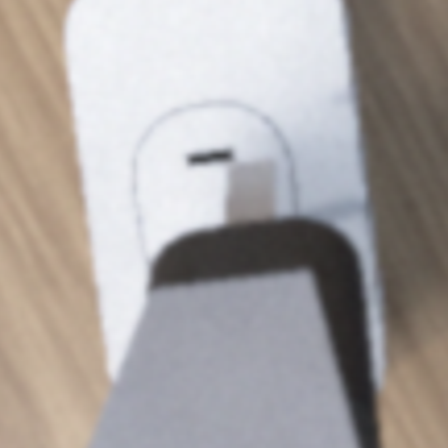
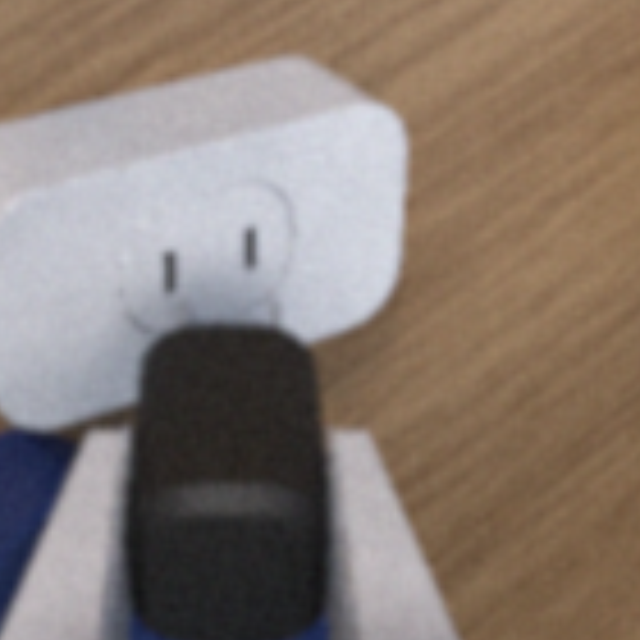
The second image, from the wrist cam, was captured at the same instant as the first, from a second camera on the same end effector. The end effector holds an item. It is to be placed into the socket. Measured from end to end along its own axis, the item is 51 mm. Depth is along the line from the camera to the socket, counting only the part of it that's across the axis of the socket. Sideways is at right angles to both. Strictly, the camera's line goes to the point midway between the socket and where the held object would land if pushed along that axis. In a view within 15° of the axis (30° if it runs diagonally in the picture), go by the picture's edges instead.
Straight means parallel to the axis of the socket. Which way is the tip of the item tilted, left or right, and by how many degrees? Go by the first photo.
Left, 5 degrees

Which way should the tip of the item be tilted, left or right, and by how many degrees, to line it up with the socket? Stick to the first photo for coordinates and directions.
Right, 5 degrees

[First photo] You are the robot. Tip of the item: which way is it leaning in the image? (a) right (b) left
b

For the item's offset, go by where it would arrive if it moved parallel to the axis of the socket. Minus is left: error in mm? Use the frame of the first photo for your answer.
6 mm

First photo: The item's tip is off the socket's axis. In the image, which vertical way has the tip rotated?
Up

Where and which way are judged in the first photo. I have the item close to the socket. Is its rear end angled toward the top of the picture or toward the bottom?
Bottom

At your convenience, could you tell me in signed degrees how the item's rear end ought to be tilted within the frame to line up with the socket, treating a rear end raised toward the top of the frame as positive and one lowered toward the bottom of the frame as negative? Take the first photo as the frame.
+29°
